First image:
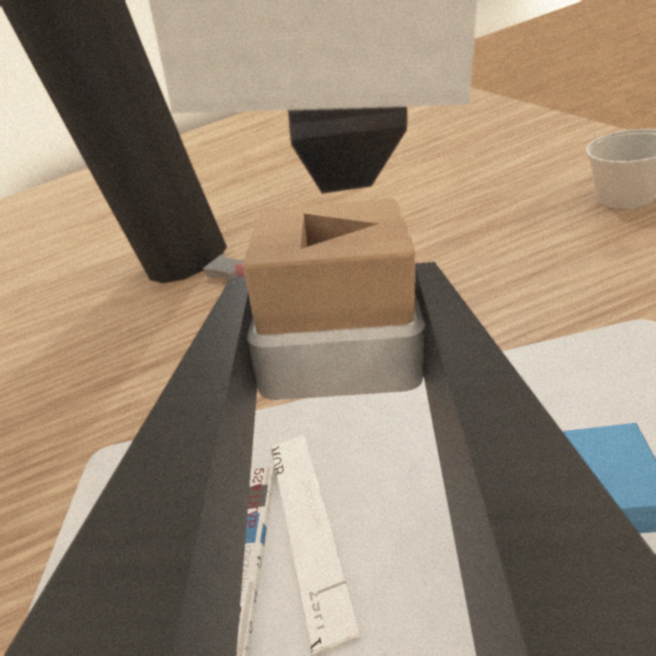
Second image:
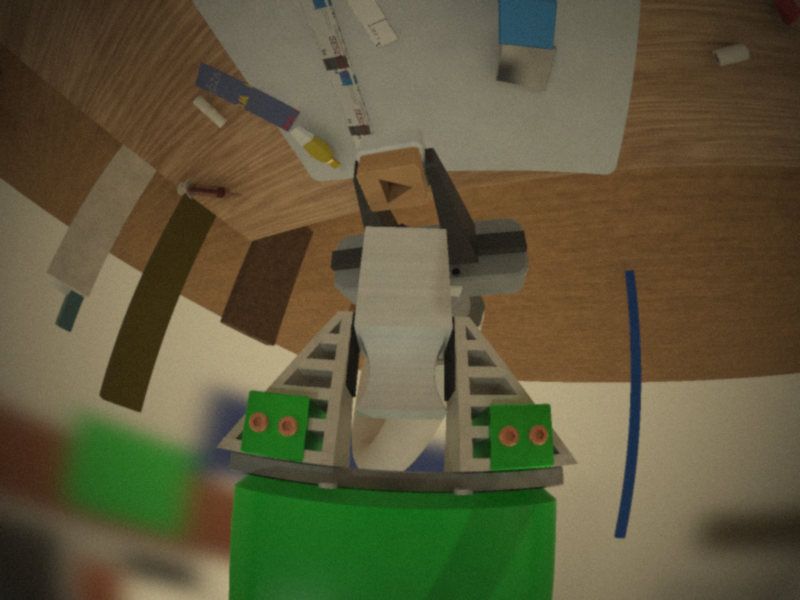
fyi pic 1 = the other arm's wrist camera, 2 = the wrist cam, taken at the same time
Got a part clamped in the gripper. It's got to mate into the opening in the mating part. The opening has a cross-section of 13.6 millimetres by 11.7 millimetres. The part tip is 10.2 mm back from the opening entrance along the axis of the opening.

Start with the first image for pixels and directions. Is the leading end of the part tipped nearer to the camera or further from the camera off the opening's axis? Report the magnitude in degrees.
3° nearer

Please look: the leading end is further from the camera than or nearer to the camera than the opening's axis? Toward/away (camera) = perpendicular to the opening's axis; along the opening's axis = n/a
Nearer

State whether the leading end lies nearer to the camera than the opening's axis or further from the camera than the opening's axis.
Nearer

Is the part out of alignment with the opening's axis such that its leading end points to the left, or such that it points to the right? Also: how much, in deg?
1° left

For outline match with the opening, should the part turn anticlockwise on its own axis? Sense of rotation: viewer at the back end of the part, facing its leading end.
Yes

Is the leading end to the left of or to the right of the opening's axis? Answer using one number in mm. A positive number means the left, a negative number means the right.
-2.4

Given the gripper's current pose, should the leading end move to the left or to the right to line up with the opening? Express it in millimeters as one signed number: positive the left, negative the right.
2.4
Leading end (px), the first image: [342, 186]
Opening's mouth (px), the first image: [327, 227]
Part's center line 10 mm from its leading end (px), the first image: [338, 96]
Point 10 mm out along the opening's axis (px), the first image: [321, 161]
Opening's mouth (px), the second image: [393, 190]
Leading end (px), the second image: [405, 228]
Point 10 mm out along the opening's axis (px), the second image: [391, 208]
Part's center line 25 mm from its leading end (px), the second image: [404, 281]
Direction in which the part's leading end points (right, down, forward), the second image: [0.03, -0.86, 0.51]
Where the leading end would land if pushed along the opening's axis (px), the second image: [406, 210]
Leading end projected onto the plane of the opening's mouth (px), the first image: [347, 262]
